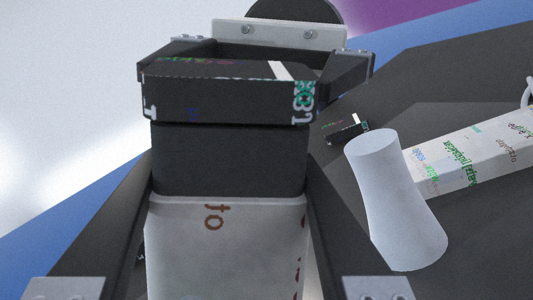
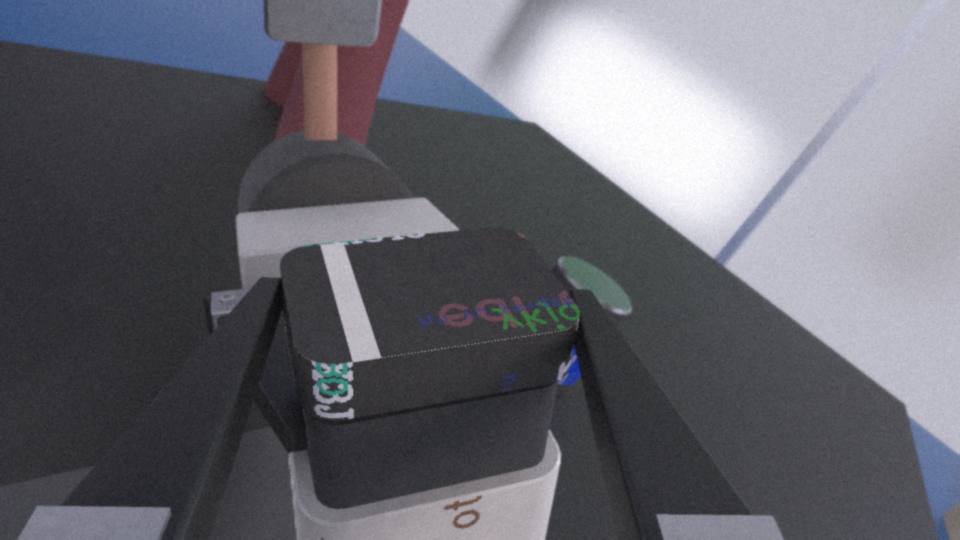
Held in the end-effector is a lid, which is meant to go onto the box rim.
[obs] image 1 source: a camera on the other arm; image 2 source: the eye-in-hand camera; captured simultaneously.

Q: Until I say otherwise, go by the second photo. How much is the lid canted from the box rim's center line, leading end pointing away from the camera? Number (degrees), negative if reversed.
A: 0
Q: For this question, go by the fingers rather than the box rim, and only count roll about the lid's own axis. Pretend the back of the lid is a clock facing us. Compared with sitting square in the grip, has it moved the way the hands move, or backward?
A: It has moved backward, 16°.
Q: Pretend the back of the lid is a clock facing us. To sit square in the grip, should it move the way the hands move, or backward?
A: It should move the way the hands move, 16°.
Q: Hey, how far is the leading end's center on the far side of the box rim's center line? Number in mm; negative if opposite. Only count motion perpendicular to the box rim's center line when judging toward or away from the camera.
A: 0.2
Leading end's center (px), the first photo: (231, 106)
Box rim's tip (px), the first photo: (231, 113)
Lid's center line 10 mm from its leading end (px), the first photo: (232, 79)
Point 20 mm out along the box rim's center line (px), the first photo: (233, 57)
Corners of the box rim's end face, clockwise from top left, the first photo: (166, 98), (296, 103), (312, 131), (146, 126)
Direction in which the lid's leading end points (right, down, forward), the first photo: [-0.05, 0.94, 0.35]
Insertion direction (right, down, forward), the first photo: [-0.06, 0.94, 0.35]
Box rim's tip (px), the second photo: (423, 347)
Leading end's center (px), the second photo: (423, 337)
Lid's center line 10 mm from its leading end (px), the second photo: (425, 300)
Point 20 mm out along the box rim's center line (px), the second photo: (426, 271)
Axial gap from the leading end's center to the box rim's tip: 2.5 mm
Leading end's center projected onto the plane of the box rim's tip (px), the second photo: (423, 346)
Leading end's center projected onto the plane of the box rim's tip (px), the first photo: (231, 113)
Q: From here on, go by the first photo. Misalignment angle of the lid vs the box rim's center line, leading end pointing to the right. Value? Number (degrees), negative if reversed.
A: 0
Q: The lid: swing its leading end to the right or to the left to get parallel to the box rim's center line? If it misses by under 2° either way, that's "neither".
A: neither
